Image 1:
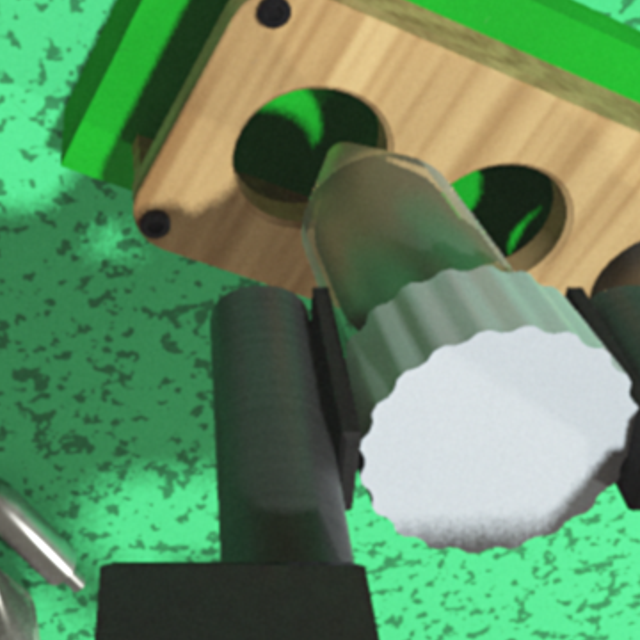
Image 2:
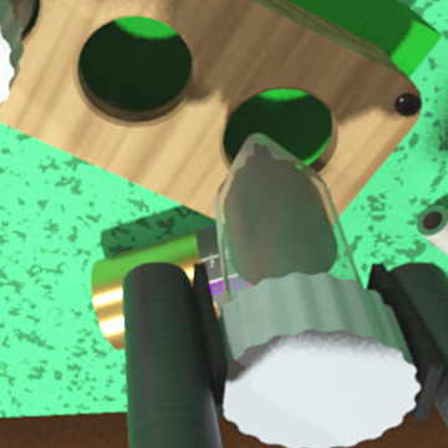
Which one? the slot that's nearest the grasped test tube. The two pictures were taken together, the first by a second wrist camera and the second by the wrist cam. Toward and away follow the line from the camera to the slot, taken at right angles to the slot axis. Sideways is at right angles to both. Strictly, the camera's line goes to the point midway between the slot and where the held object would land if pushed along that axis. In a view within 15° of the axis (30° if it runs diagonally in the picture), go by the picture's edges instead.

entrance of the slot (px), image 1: [311, 159]
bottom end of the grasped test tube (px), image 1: [343, 157]
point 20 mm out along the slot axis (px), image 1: [337, 228]
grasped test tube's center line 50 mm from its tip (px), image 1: [442, 340]
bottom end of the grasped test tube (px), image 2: [257, 143]
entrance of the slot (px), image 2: [280, 141]
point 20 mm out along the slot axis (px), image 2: [297, 187]
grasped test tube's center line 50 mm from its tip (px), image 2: [295, 305]
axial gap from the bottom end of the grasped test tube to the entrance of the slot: 0 mm
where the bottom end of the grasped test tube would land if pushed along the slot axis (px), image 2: [257, 142]
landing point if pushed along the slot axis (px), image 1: [343, 156]
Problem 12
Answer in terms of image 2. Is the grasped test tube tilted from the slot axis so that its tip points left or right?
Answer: right
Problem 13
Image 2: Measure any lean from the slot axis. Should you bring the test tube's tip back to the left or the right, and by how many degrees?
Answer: The left, 2.1°
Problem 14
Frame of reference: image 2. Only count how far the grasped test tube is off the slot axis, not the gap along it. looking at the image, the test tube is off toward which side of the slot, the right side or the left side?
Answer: the left side
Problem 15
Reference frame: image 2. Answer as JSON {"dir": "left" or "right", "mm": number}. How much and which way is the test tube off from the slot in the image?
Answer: {"dir": "left", "mm": 6}
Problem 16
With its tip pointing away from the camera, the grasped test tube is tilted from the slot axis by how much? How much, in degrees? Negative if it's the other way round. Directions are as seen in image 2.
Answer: -5.0
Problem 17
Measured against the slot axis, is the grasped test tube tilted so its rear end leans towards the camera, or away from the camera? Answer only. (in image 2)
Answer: away
